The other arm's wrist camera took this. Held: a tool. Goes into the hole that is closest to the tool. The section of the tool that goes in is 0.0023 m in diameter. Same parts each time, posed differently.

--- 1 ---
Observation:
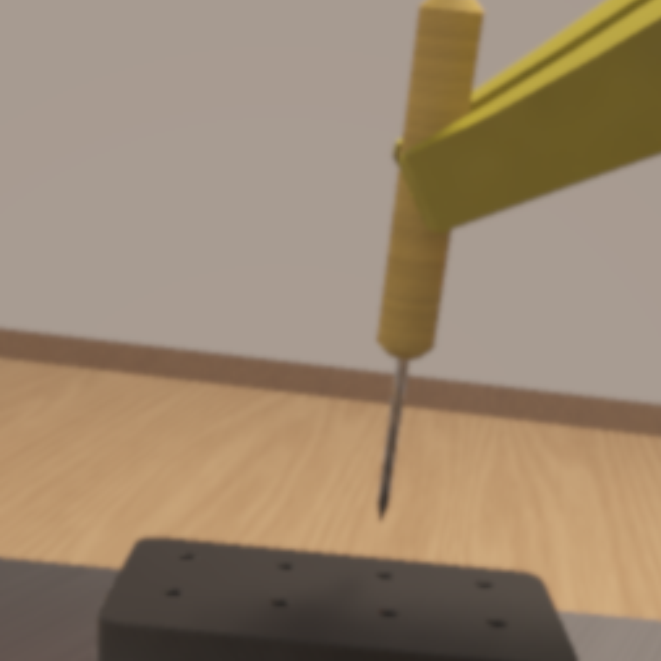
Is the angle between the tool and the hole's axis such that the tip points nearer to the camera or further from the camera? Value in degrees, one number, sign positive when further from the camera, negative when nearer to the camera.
6
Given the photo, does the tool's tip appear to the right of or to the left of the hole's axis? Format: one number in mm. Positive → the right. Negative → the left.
-2
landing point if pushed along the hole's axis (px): [374, 574]
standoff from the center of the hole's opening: 11 mm

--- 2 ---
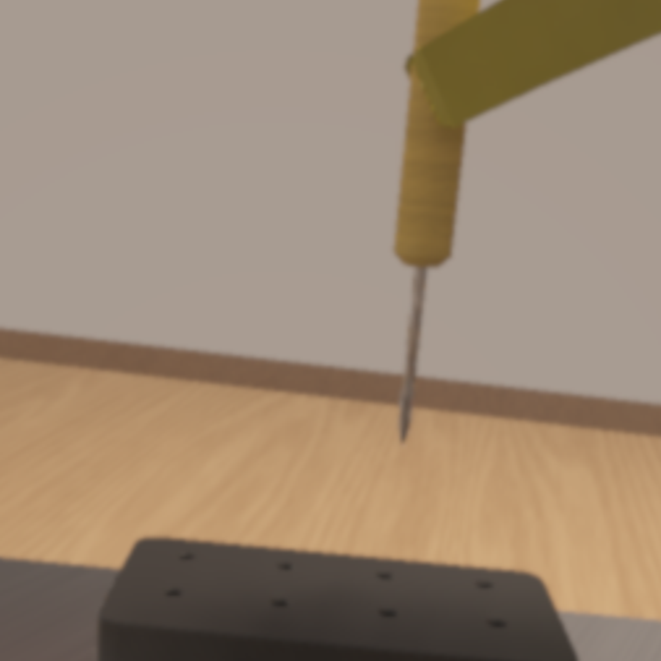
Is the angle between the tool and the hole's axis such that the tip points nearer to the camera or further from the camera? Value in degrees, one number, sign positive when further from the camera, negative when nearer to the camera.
0
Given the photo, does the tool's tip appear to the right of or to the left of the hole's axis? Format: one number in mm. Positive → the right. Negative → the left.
0
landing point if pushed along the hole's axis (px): [386, 573]
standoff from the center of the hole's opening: 25 mm

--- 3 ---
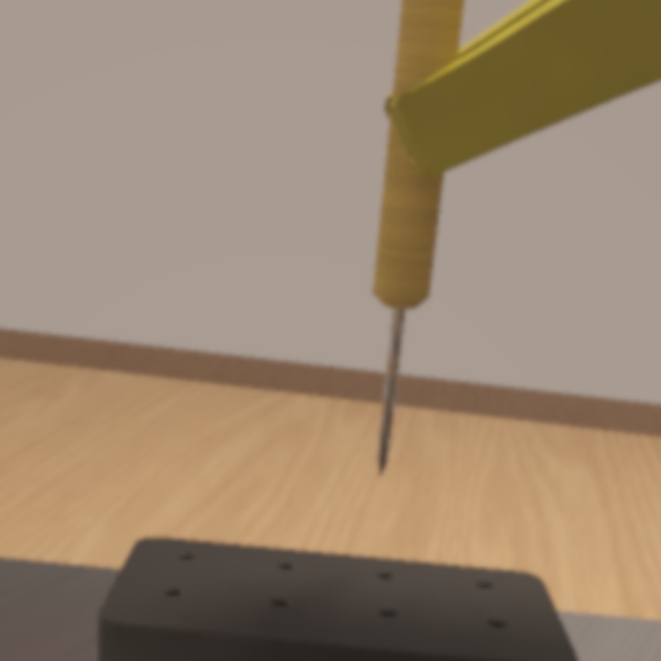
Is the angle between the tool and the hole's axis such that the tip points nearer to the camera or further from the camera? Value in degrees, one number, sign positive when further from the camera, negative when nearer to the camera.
4
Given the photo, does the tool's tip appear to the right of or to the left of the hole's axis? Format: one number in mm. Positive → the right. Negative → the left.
-3
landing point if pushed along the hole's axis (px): [370, 566]
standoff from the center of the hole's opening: 18 mm

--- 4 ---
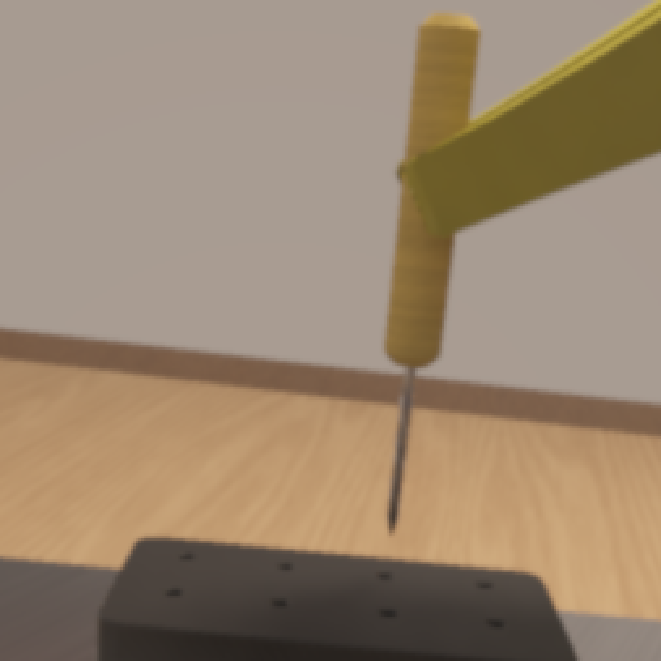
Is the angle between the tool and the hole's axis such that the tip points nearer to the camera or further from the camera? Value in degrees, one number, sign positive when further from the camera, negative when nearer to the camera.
0
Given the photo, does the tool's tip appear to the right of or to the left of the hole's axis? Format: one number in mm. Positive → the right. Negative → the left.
0
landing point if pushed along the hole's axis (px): [385, 575]
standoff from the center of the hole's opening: 8 mm

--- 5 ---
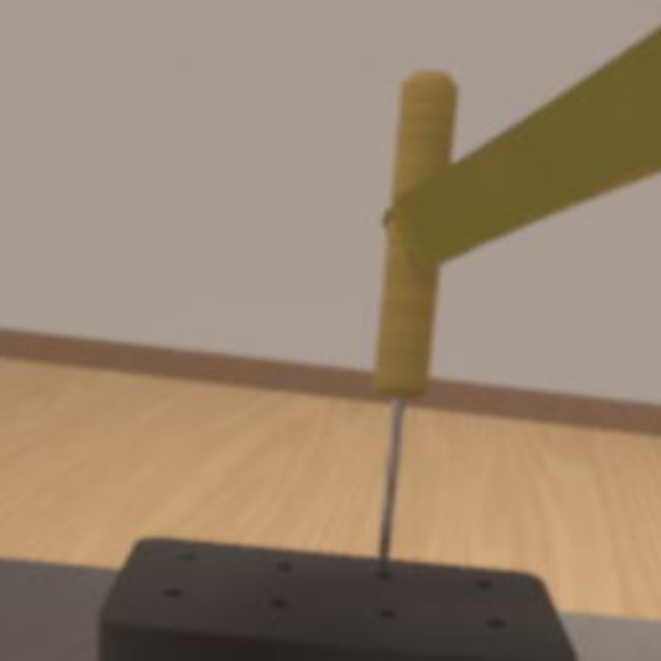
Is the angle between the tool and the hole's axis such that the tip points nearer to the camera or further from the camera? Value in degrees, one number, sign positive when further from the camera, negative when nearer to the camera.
-10
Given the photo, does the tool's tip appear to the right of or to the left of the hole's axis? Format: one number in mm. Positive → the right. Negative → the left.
-1
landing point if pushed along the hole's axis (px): [381, 576]
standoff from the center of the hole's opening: 1 mm
